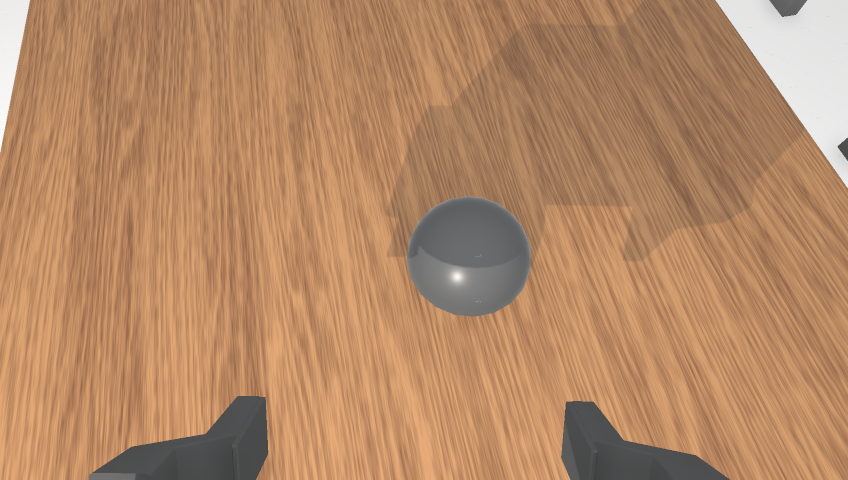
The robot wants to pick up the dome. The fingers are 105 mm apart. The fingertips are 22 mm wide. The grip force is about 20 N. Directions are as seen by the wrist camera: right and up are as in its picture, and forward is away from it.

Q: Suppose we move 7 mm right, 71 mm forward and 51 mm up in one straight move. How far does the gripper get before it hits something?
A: All the way

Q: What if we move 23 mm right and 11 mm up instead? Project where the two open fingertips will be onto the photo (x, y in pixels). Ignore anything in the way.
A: (331, 394) and (626, 399)

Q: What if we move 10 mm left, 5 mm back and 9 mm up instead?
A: (235, 403) and (538, 408)

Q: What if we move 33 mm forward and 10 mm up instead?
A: (291, 372) and (542, 376)
